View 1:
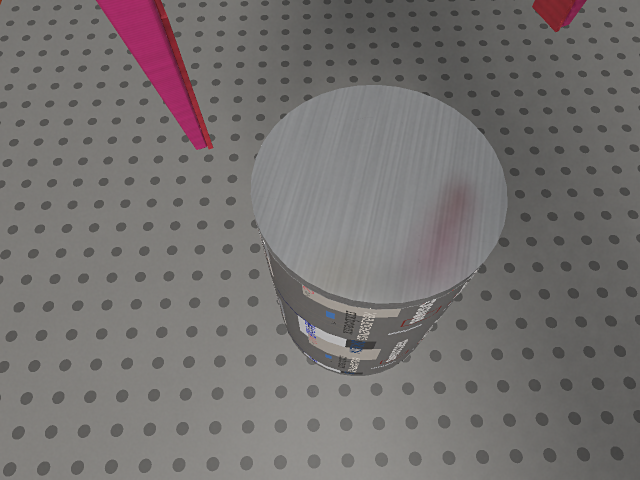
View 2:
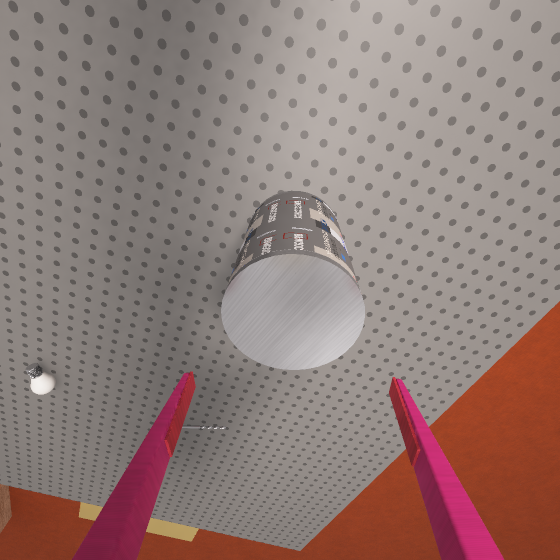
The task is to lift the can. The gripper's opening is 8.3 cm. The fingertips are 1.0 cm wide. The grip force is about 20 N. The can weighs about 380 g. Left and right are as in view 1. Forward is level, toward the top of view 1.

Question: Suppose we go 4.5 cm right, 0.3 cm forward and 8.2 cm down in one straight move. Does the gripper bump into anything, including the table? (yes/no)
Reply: yes
